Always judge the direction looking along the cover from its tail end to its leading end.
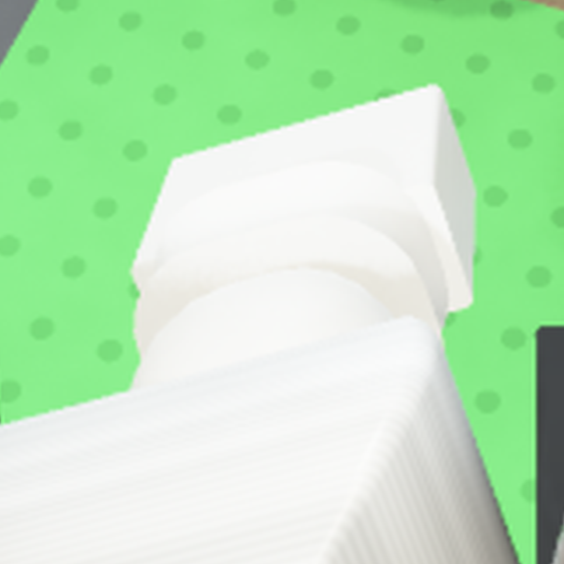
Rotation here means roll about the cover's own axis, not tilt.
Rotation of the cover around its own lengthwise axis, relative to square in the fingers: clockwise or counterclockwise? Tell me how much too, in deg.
16 degrees counterclockwise

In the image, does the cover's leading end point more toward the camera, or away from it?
Away
